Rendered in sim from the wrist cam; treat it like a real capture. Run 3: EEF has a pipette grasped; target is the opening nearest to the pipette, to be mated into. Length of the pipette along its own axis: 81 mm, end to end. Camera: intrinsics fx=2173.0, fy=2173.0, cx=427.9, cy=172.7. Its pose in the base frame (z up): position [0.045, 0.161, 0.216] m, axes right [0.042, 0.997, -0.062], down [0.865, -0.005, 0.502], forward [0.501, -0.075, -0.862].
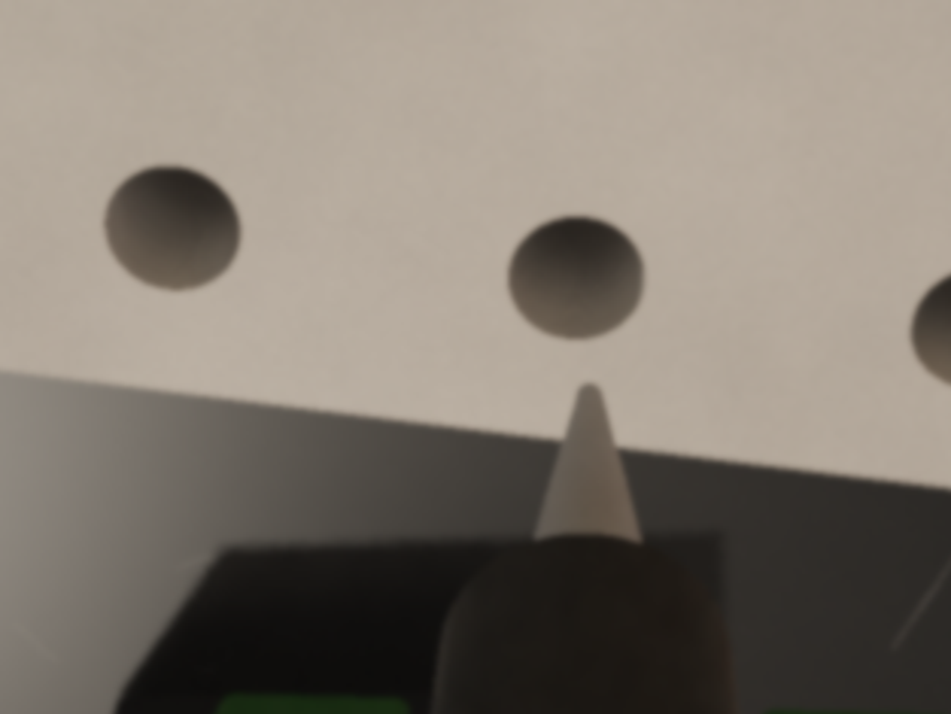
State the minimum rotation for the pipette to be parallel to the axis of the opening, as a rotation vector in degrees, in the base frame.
[-1, 4, 0]
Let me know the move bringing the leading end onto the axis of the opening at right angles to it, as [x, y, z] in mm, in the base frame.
[4.5, -0.6, 0.6]
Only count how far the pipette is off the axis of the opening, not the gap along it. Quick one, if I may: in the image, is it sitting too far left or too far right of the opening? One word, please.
right
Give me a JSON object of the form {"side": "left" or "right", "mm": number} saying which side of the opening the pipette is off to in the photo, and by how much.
{"side": "right", "mm": 0.7}
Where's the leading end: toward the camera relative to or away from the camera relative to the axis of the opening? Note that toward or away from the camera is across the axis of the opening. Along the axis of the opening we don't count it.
Toward
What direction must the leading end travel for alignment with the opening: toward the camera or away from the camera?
Away
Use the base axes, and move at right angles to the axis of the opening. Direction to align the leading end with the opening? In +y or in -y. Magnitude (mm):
-y, 0.6 mm
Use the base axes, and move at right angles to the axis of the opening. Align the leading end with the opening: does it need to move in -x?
No
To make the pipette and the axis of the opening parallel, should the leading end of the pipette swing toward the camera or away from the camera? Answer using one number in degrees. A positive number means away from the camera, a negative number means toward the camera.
-4
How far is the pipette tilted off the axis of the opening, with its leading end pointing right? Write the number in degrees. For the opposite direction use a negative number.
1
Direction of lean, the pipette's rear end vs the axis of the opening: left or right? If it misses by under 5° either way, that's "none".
none
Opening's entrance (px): x=576, y=278
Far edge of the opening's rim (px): x=578, y=340
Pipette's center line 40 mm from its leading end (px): x=585, y=685
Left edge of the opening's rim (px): x=507, y=281
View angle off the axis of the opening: 26°
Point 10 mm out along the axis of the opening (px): x=578, y=330
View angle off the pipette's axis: 25°
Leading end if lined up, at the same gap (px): x=582, y=447
